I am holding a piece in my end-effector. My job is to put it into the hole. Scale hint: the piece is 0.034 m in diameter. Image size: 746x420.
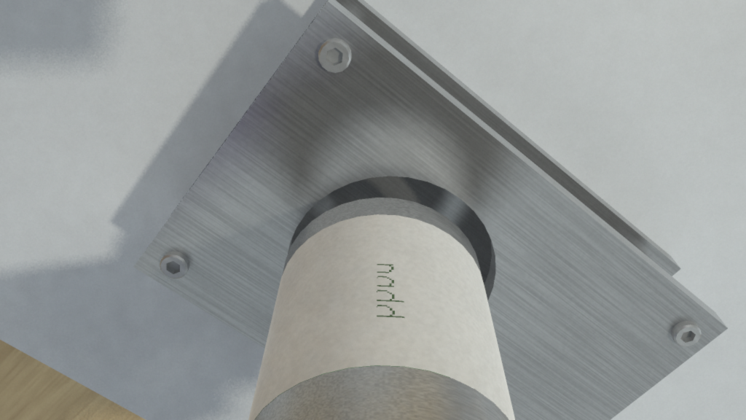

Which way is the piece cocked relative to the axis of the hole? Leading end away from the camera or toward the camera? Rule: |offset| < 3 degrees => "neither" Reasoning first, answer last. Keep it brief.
Leading end at (381, 276)
30 mm back along its center line: (381, 408)
If it were straight, that would be at (378, 395)
The difference has a component of 12.9 px away from the camera
At about 5.74 px/mm, that's 12.9 / 5.74 = 2.2 mm
Its back end leans asin(2.2 / 30) = 4° that way, so its leading end points toward the camera
Answer: Toward
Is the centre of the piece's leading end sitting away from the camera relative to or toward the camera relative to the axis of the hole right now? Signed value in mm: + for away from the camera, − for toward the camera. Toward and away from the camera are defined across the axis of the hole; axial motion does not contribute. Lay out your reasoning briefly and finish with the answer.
Leading end at (381, 276), hole at (390, 272)
Gap along the axis ≈ 1.3 mm
Pushed straight in, it lands at (381, 272)
Its miss has a component of 0.3 px away from the camera
Scale that way ≈ 4.83 px/mm
Offset = 0.3 / 4.83 = 0.1 mm
Answer: 0.1
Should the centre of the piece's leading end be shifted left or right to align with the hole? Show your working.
Leading end at (381, 276), hole at (390, 272)
Gap along the axis ≈ 1.3 mm
Pushed straight in, it lands at (381, 272)
Its miss has a component of 9.0 px left
Scale that way ≈ 5.63 px/mm
Offset = 9.0 / 5.63 = 1.6 mm
Answer: Right
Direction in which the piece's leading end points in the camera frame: [0.00, -0.50, 0.86]
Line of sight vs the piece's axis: 36 degrees
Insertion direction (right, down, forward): [0.02, -0.44, 0.90]
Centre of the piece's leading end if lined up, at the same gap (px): (390, 276)
